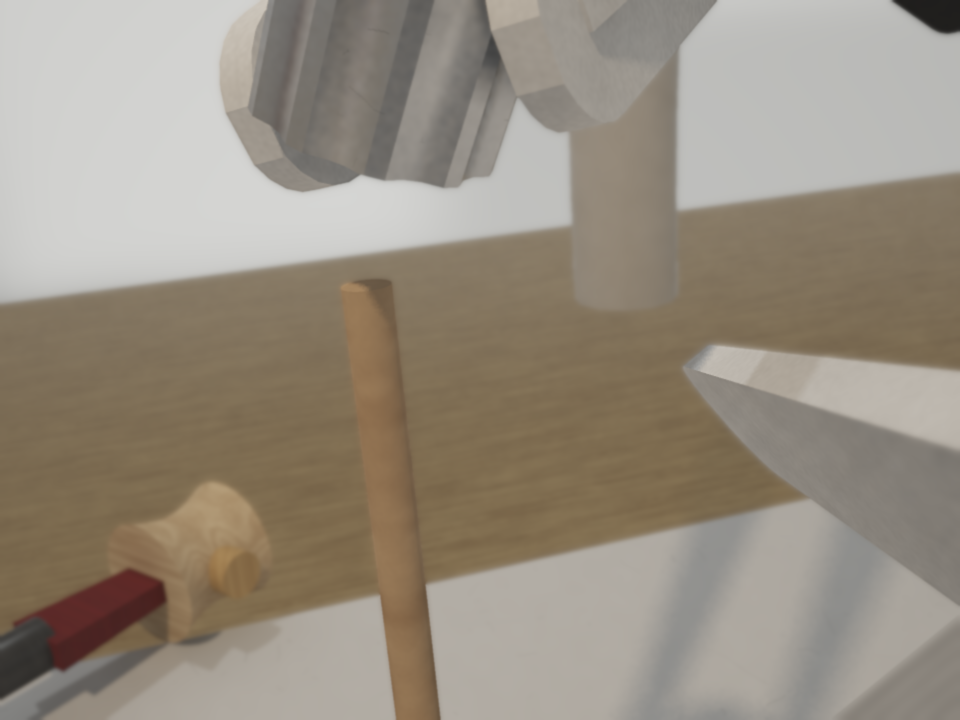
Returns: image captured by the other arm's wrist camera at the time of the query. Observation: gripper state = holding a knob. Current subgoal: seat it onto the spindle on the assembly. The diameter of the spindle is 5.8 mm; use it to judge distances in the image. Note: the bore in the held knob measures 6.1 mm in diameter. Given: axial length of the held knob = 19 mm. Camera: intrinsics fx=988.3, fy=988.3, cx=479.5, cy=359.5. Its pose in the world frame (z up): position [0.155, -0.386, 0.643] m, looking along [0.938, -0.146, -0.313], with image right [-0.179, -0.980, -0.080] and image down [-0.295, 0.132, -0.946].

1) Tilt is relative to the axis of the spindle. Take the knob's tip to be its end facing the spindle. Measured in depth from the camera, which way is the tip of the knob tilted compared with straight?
Away from the camera
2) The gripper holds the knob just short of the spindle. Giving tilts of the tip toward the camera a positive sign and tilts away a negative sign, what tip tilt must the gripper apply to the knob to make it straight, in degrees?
+16°
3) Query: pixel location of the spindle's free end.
[366, 285]
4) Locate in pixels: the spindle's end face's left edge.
[340, 287]
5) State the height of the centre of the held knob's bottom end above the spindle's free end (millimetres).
16.8
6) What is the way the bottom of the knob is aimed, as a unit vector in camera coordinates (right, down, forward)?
[-0.30, 0.82, 0.50]
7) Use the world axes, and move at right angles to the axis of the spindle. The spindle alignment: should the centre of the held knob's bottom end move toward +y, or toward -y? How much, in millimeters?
2.5 mm +y
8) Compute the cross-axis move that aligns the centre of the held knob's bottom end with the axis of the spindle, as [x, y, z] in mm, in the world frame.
[3.9, 2.5, 0.0]
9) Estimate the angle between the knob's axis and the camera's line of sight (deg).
71
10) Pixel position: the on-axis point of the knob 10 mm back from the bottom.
[399, 34]
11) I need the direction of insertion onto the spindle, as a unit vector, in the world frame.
[0.00, 0.00, -1.00]
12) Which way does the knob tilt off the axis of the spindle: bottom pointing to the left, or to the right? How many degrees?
20 deg left
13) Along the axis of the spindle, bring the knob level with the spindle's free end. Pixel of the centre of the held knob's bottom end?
[391, 290]
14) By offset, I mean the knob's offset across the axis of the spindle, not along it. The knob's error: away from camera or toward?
Toward the camera.
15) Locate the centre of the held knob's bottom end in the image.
[374, 130]
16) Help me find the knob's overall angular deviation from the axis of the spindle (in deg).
25
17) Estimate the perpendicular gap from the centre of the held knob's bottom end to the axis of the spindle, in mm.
4.6
